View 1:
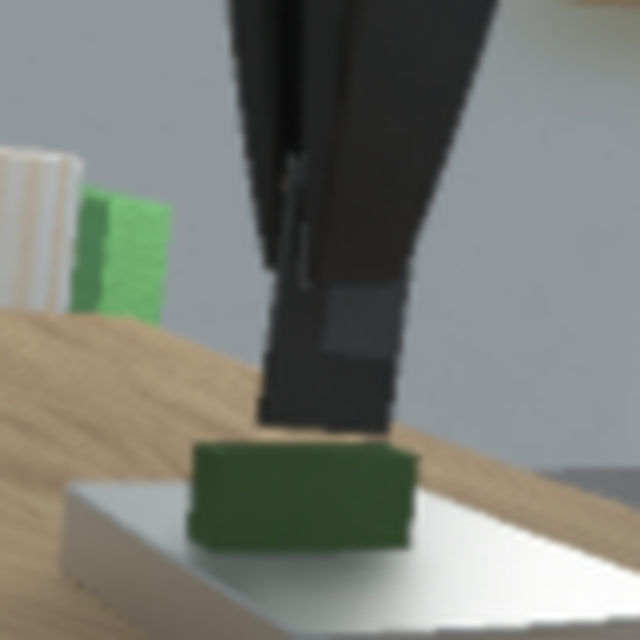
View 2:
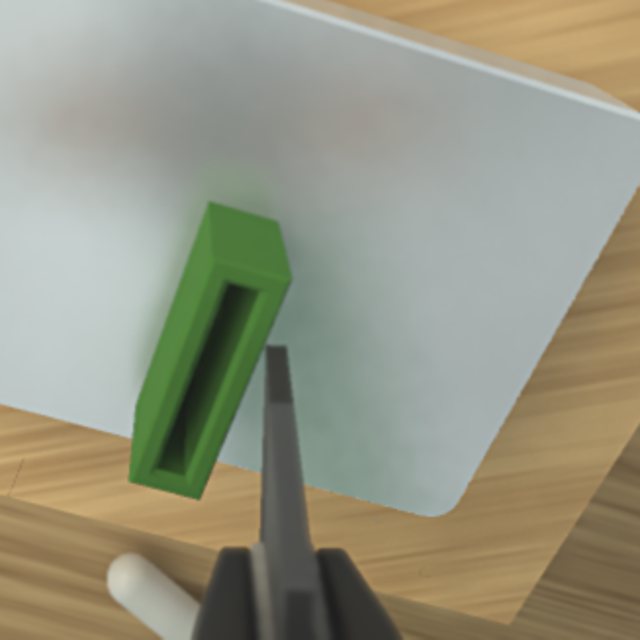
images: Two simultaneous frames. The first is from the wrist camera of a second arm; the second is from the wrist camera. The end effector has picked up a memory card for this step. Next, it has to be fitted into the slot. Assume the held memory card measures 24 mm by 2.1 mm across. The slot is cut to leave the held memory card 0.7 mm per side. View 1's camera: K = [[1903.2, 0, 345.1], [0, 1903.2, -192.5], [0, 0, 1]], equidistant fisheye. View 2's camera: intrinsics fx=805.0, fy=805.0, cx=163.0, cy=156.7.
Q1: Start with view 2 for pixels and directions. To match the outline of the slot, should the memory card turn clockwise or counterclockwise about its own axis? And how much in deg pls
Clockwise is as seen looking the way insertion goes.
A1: clockwise, 18°
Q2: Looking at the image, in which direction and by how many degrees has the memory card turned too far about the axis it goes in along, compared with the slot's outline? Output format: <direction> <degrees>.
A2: counterclockwise 18
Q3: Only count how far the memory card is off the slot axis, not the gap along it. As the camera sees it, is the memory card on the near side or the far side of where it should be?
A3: the far side
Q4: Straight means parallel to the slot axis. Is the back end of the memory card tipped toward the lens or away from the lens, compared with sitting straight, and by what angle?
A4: Toward the lens, 7°
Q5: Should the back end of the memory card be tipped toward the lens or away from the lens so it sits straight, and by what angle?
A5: Away from the lens, 7°
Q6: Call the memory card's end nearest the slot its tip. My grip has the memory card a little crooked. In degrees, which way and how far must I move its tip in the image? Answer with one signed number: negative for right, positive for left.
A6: 3°
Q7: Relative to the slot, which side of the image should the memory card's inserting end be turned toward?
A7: Left
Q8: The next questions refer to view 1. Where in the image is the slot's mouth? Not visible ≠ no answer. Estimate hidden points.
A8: (309, 448)
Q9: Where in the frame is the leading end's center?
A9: (324, 433)
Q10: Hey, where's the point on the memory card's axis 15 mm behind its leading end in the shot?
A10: (339, 322)
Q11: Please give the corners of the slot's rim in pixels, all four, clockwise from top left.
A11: (219, 444), (383, 446), (395, 450), (230, 449)
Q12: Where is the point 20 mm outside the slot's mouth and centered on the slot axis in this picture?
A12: (323, 305)
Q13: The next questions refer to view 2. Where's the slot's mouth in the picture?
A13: (205, 388)
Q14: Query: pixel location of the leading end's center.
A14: (272, 448)
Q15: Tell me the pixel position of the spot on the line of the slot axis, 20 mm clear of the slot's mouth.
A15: (210, 537)
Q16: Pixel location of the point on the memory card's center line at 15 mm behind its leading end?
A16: (279, 551)
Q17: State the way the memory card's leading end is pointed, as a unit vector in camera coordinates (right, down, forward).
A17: [0.09, -0.25, 0.96]
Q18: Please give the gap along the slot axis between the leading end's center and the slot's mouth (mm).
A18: 4 mm
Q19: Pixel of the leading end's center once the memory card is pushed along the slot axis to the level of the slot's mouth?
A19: (269, 424)
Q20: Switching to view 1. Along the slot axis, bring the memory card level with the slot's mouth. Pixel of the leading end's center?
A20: (321, 460)
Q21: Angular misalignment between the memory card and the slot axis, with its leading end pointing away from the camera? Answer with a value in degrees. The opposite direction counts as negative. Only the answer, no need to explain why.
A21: -7
